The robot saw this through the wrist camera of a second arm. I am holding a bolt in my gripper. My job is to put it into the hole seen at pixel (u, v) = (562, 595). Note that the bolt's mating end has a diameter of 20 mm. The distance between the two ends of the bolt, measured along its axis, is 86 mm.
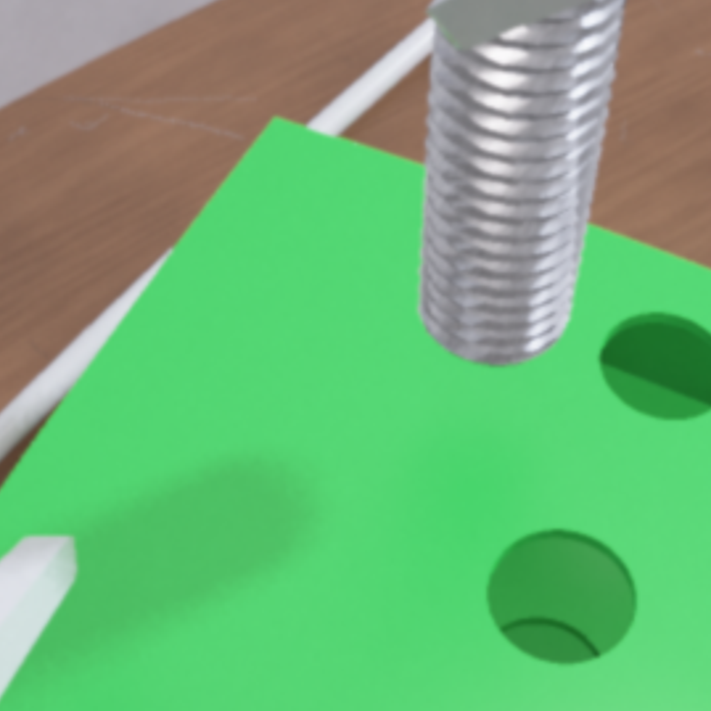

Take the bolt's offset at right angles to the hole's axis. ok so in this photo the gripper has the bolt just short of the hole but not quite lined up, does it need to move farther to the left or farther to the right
farther to the right
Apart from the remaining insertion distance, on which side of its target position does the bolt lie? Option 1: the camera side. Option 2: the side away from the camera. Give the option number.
2
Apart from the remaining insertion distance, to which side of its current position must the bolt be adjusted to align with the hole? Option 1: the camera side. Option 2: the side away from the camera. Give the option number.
1
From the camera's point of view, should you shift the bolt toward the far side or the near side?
The near side
